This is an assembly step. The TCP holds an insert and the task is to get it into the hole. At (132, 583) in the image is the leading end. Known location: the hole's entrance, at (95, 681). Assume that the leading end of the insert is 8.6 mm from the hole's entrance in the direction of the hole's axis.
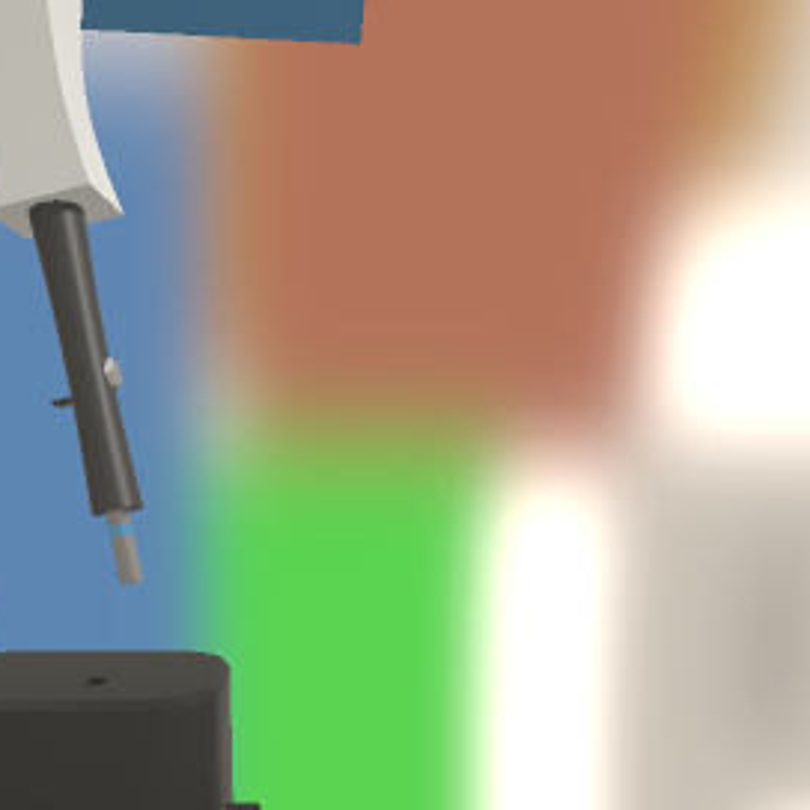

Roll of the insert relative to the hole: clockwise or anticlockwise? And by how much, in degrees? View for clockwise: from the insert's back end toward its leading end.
Hard to tell from this view: somewhere between 21 deg clockwise and 15 deg anticlockwise. I'd look again from closer, or from another side.

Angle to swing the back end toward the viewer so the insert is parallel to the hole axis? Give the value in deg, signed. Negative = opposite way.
7

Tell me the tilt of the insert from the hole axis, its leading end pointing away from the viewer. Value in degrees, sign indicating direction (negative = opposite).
-7

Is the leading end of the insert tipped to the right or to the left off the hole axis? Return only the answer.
Right

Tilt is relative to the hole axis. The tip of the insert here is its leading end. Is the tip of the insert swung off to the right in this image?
Yes.

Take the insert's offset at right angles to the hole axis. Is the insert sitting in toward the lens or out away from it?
out

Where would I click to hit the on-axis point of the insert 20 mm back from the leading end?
(88, 367)

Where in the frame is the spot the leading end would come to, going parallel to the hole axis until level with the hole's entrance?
(136, 670)

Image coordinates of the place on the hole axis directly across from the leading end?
(90, 589)
